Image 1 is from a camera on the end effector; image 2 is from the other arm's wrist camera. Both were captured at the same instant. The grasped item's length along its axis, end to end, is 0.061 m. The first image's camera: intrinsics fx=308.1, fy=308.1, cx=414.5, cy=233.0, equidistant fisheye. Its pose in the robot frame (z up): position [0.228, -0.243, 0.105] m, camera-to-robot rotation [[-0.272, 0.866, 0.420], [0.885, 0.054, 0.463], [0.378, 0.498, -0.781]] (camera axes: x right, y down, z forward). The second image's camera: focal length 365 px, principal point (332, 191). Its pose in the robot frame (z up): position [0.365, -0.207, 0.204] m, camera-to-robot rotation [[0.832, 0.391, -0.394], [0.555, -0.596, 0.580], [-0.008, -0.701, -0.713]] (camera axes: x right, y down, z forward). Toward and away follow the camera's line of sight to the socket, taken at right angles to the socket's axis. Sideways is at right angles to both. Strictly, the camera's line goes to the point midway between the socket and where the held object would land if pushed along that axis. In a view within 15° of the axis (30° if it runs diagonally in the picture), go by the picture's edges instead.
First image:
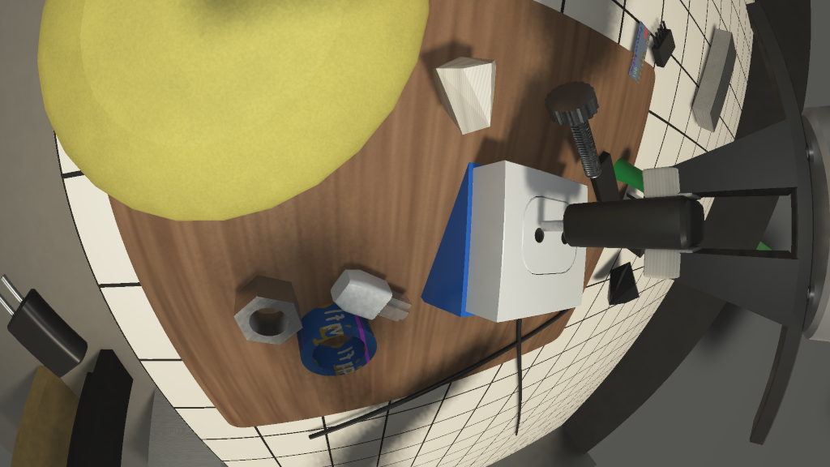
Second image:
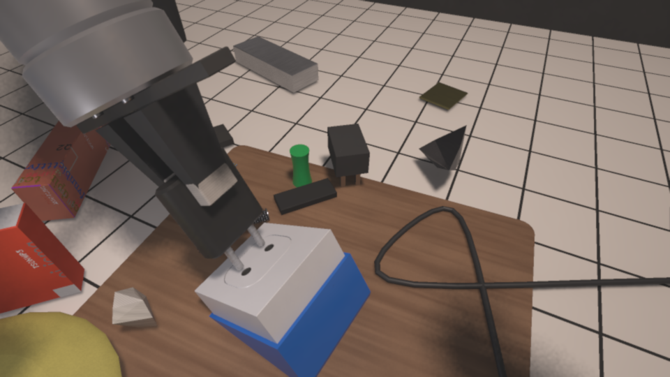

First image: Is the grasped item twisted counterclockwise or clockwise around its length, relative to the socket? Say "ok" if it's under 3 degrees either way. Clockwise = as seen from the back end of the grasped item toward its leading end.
Counterclockwise
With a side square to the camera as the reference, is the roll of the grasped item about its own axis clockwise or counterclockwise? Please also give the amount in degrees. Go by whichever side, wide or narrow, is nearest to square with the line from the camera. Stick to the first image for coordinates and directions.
0 degrees
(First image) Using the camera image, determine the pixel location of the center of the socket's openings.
(553, 236)
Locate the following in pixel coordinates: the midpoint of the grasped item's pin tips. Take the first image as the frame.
(556, 225)
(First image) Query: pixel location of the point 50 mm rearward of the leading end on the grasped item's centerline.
(668, 223)
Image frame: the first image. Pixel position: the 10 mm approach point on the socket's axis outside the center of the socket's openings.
(572, 236)
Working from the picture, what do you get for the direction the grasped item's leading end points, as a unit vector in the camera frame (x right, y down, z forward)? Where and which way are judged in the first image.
[-0.46, 0.00, 0.89]
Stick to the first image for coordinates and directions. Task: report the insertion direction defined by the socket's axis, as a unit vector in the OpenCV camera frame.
[-0.46, -0.01, 0.89]
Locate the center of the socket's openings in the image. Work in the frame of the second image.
(258, 259)
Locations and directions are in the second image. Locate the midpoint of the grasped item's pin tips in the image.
(252, 256)
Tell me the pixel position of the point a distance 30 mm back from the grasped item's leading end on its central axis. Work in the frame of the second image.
(223, 215)
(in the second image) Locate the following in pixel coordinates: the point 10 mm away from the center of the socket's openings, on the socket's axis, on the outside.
(248, 246)
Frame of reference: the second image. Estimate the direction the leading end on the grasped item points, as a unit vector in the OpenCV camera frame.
[0.42, 0.80, 0.42]
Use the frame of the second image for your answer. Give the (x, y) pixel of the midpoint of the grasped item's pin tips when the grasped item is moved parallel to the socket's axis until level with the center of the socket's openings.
(253, 258)
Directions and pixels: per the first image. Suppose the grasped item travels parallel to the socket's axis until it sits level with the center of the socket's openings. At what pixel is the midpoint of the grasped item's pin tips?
(553, 225)
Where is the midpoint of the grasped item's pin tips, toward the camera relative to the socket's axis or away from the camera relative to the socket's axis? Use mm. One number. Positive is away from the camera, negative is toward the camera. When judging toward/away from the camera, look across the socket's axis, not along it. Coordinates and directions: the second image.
4.2
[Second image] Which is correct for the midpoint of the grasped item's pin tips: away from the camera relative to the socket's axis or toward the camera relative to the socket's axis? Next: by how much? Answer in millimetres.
Away, 4.2 mm
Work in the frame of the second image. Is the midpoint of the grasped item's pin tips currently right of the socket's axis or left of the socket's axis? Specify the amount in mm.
Left, 1.7 mm
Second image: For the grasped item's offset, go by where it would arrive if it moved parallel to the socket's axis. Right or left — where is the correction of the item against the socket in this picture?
Right
